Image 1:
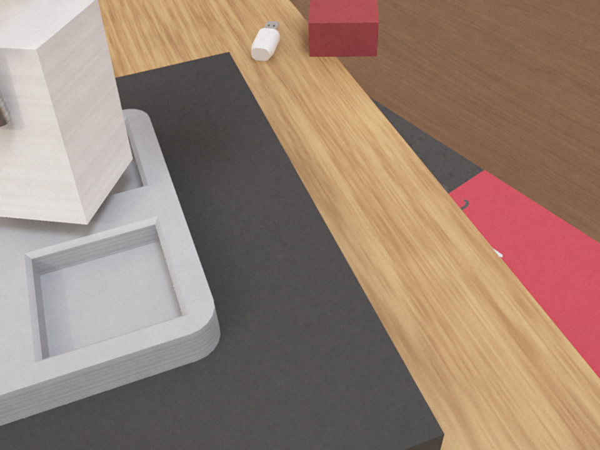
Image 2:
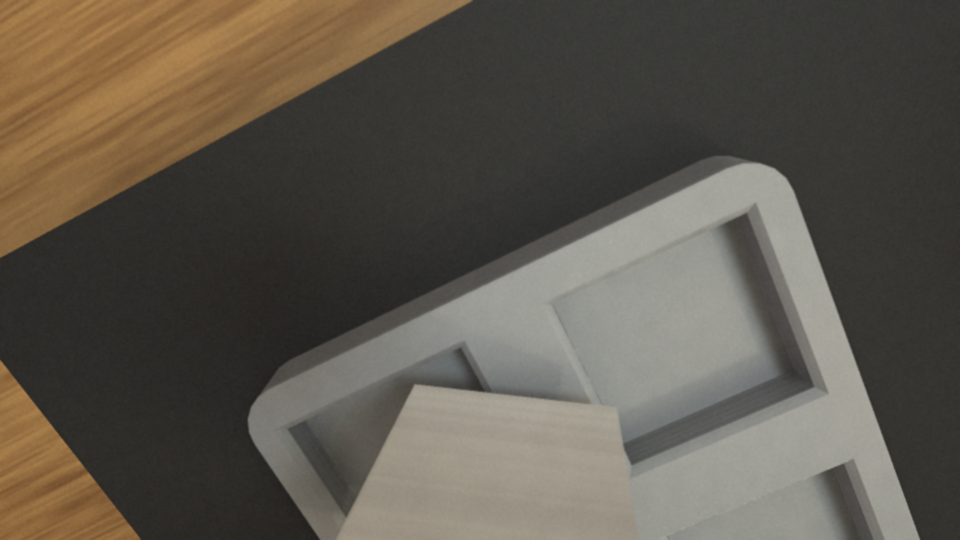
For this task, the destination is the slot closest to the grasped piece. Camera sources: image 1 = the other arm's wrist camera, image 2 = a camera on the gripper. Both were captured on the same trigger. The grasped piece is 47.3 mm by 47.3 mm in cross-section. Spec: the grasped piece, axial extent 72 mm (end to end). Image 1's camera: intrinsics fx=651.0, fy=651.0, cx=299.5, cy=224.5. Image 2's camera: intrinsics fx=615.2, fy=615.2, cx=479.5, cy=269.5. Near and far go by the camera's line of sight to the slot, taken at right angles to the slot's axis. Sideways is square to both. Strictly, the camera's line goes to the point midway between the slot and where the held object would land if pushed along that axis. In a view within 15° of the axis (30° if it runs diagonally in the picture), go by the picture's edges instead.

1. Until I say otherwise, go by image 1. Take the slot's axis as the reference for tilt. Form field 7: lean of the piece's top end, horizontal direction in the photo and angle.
Right, 4°
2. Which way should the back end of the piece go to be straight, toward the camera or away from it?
Toward the camera, by 7°.
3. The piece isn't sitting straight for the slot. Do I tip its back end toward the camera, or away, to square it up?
Toward
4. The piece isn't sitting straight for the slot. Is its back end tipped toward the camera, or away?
Away
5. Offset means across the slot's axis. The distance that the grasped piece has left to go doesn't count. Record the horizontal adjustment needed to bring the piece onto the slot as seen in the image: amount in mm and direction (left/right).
11 mm right
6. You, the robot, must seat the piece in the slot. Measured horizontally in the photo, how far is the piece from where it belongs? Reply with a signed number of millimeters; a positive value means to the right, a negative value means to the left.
-11 mm
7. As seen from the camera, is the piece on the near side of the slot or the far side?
near
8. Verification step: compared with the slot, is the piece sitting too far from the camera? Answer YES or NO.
NO
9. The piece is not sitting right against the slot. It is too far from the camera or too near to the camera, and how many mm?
Too near to the camera, by 19 mm.
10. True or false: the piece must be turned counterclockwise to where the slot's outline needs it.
True
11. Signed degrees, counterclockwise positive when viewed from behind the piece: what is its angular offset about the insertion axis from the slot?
-30
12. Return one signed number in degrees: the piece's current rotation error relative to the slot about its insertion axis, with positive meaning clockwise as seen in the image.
30
